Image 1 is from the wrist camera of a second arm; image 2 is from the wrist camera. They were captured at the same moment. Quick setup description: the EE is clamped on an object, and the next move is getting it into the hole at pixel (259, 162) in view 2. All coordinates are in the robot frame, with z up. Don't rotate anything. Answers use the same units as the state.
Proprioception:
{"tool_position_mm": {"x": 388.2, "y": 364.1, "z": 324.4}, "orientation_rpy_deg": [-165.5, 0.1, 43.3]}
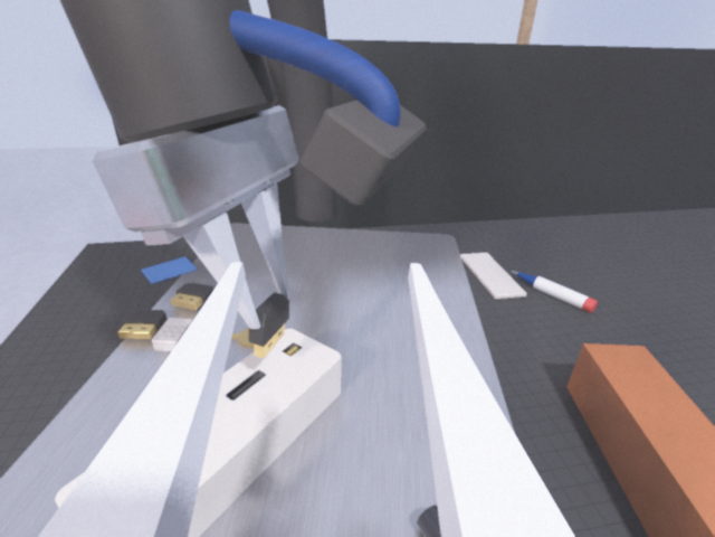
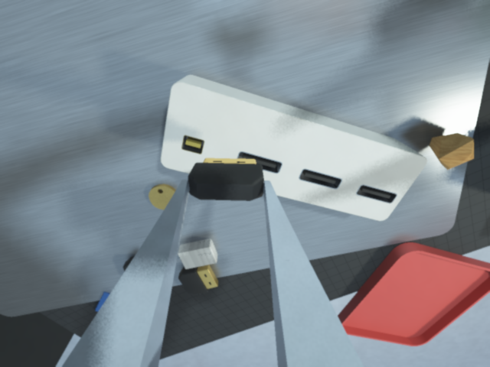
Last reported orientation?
[-165.5, 0.1, 43.3]
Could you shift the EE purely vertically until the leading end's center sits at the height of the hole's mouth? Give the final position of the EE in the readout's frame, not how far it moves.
{"x": 388.2, "y": 364.1, "z": 303.2}
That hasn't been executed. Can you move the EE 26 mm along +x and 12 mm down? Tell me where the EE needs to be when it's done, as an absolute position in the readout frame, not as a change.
{"x": 414.2, "y": 364.1, "z": 312.4}
